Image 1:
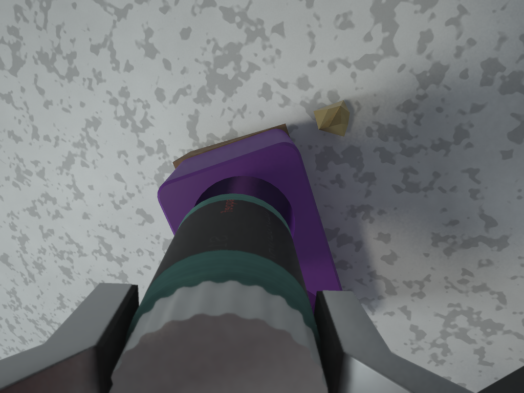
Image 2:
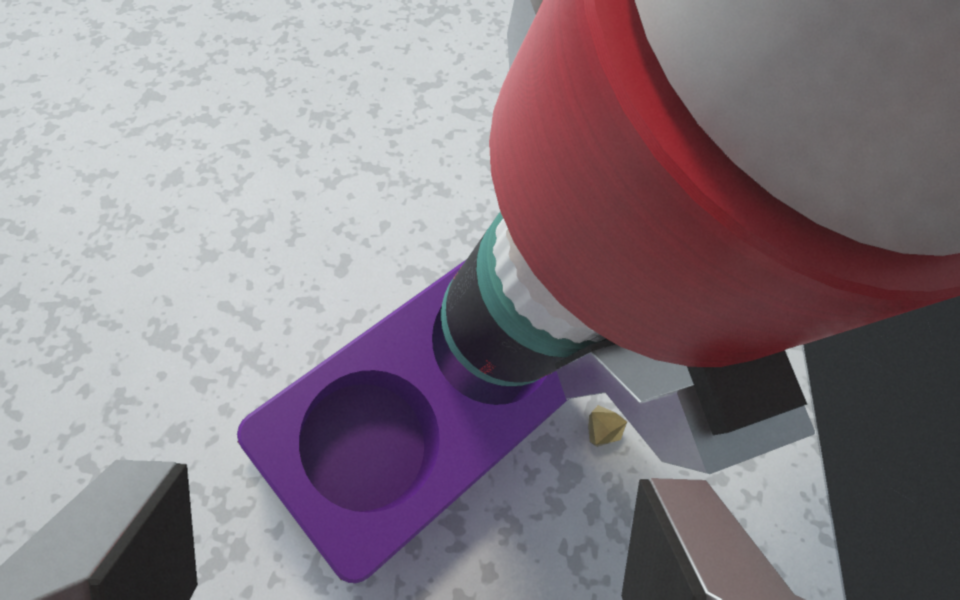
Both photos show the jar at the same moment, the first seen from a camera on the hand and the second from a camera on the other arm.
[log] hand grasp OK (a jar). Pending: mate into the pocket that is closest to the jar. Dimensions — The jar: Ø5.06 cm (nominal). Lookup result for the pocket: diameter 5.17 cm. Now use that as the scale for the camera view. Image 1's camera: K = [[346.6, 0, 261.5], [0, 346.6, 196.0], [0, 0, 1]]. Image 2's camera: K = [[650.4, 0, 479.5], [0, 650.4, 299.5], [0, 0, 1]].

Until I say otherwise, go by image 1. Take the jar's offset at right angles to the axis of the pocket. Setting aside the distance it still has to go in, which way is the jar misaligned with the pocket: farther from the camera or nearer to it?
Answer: Farther
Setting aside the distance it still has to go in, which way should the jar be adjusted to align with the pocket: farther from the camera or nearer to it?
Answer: Nearer
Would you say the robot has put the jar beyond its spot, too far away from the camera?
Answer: Yes
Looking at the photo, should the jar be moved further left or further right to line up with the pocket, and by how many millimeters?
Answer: Further right, 3 mm
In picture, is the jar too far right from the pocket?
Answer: No
